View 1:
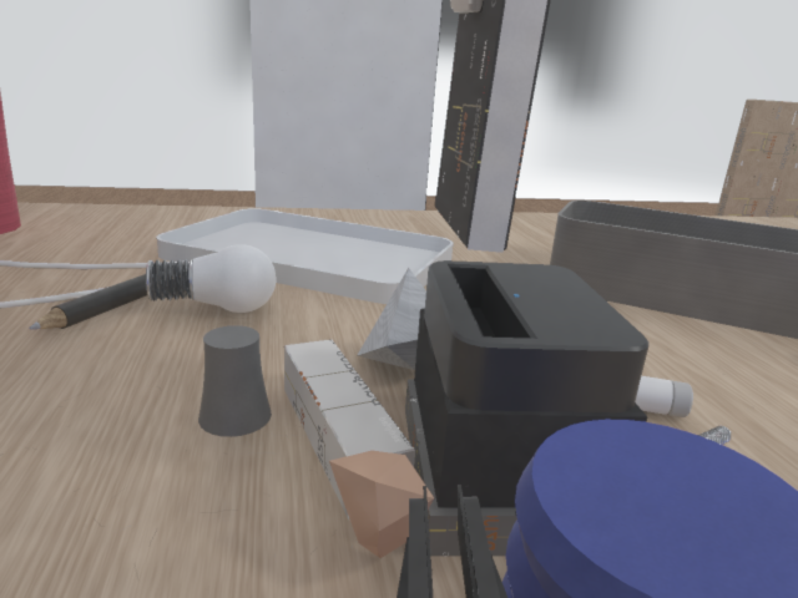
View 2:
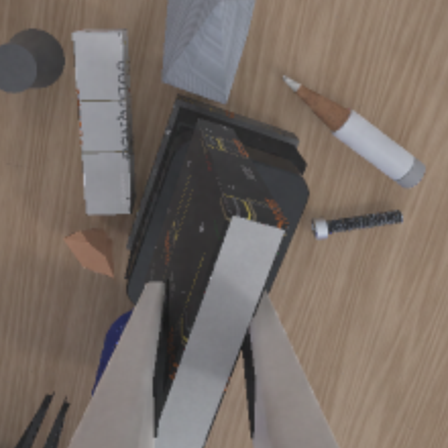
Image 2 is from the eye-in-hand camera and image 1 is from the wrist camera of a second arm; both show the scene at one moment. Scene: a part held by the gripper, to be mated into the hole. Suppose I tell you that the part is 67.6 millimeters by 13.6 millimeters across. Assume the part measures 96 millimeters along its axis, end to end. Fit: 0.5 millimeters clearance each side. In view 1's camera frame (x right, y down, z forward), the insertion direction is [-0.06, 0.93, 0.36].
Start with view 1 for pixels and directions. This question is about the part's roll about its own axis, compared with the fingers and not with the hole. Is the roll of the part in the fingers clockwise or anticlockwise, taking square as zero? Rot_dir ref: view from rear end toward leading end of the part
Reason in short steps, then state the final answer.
Across its leading end, its midline runs from (449, 226) to (479, 229)
Square in the fingers, that would run from (451, 227) to (478, 227)
So it's rolled about 18° clockwise
=> Clockwise

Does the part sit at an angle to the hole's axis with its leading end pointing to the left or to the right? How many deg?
Left, 2 degrees

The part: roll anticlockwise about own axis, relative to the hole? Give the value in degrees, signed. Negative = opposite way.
1

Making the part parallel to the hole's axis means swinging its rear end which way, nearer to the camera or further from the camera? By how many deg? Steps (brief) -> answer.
If it were straight, the part would be seen about 76° from end-on
It's seen about 79° from end-on
Its rear end leans 79 - 76 = 3° further from the camera, so its leading end points nearer to the camera
=> Nearer, 3 degrees

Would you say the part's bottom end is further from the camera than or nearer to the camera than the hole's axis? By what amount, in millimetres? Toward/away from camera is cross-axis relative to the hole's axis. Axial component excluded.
Further, 18.4 mm

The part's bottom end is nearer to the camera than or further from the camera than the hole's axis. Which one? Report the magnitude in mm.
Further, 18.4 mm

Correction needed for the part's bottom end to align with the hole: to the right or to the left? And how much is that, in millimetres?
Right, 10.2 mm

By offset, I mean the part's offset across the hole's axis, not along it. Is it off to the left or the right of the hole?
left
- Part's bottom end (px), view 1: (464, 227)
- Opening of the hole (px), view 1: (485, 295)
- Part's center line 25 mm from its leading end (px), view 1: (474, 159)
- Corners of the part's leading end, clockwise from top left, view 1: (436, 209), (462, 211), (502, 252), (467, 249)
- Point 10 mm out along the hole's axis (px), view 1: (488, 268)
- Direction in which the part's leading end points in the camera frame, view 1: [-0.11, 0.94, 0.33]
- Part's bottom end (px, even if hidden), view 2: (187, 204)
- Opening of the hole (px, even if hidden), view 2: (185, 234)
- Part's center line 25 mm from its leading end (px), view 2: (191, 230)
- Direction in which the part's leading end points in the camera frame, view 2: [-0.08, -0.24, 0.97]
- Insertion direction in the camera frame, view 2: [-0.02, -0.25, 0.97]
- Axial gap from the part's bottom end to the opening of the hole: 19.1 mm
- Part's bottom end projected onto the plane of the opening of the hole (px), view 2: (187, 187)
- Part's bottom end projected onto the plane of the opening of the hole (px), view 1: (459, 275)

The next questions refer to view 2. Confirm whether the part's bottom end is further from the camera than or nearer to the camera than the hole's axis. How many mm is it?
Nearer, 21.1 mm

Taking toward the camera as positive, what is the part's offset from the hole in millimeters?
21.1 mm
